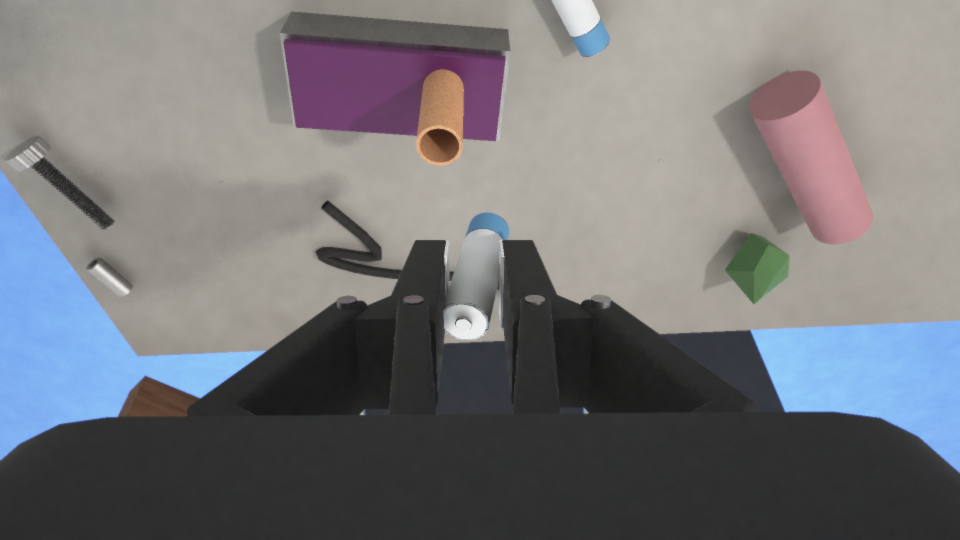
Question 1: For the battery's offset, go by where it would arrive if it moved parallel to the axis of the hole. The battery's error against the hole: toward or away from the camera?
Away

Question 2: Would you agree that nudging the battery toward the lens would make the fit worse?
No

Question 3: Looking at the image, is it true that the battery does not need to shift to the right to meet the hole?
Yes

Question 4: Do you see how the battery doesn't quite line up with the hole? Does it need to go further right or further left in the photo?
It needs to go further left.

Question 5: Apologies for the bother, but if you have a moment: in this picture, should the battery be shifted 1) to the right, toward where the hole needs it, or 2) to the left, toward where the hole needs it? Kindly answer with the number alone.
2

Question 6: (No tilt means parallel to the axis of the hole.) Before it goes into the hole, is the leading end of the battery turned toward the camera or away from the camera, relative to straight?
away

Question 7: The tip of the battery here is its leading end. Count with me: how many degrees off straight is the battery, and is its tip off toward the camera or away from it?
8 degrees, away from the camera.

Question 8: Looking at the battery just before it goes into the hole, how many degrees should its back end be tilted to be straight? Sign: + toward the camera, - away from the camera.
-8°

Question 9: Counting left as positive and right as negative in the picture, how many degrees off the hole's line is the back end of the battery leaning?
10°

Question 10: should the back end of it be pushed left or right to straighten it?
right

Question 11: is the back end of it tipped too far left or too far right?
left
